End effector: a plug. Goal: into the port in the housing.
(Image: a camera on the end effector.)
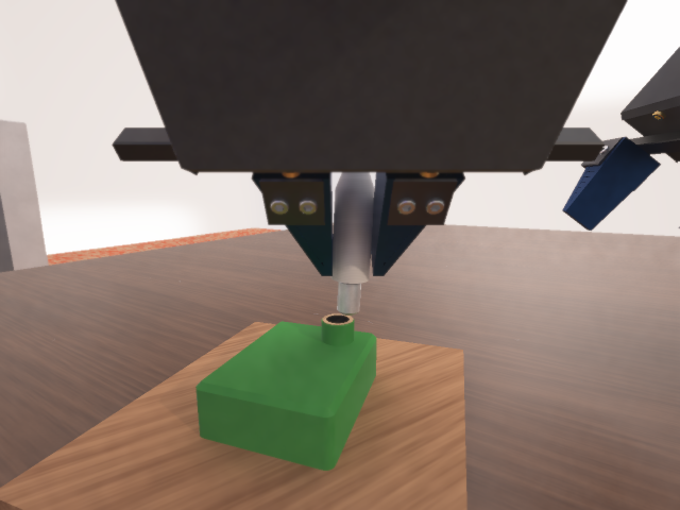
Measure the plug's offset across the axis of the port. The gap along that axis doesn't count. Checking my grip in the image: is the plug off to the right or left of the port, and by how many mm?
Right, 4.1 mm
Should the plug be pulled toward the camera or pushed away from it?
pushed
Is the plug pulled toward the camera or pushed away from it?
pulled
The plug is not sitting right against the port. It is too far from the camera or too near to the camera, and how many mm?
Too near to the camera, by 2.7 mm.
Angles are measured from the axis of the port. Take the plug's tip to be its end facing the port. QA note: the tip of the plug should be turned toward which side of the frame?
Right
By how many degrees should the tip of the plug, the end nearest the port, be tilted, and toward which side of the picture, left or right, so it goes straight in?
3° to the right
